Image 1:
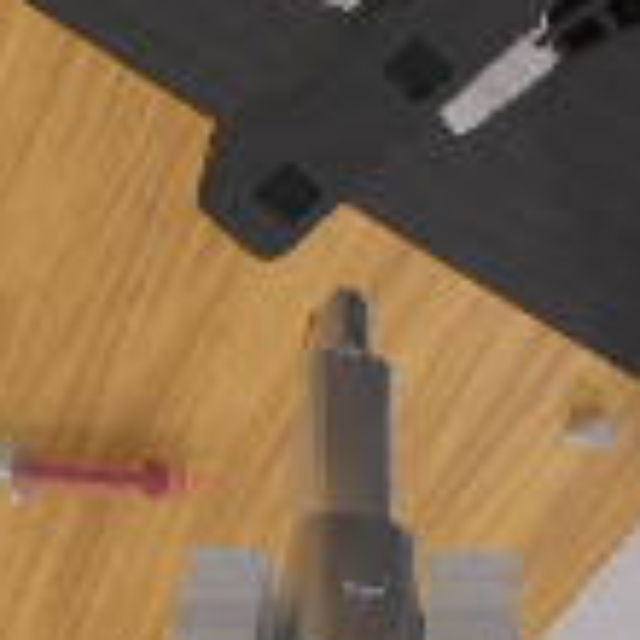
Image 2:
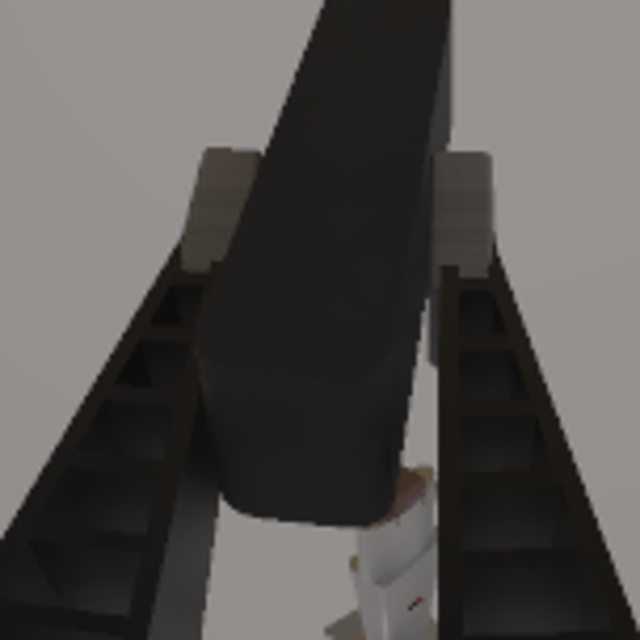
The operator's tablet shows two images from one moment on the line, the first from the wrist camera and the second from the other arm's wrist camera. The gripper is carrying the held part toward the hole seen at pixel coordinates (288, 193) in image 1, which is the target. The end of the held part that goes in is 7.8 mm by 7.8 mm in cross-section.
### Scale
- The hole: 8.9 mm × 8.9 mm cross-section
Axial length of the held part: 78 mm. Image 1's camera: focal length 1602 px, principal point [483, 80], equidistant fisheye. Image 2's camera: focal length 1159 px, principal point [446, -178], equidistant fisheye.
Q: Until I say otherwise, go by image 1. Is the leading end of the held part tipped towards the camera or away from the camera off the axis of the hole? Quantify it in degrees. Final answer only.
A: away, 2 degrees
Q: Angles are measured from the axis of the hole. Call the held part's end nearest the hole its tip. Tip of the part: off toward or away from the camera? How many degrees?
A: Away, 2°
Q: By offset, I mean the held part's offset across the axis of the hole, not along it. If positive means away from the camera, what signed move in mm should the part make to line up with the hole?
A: +9.1 mm
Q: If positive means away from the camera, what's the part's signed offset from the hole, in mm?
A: -9.1 mm
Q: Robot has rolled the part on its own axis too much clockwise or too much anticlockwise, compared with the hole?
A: anticlockwise
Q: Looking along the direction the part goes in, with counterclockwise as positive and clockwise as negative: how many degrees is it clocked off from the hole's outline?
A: 33°
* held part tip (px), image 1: [333, 340]
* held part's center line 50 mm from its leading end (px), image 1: [343, 550]
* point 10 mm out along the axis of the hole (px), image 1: [285, 217]
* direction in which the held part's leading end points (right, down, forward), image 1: [-0.10, -0.31, 0.95]
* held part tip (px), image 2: [395, 478]
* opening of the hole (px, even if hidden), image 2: [395, 164]
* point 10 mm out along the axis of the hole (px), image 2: [395, 211]
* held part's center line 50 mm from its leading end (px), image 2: [398, 620]
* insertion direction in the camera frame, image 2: [0.01, -0.95, -0.32]
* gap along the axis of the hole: 67.5 mm
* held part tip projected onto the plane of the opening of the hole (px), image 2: [388, 209]
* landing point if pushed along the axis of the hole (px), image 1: [339, 149]
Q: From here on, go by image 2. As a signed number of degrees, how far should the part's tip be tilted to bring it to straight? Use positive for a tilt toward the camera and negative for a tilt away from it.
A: +3°
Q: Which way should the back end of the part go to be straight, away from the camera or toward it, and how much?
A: Away from the camera, 3 degrees.
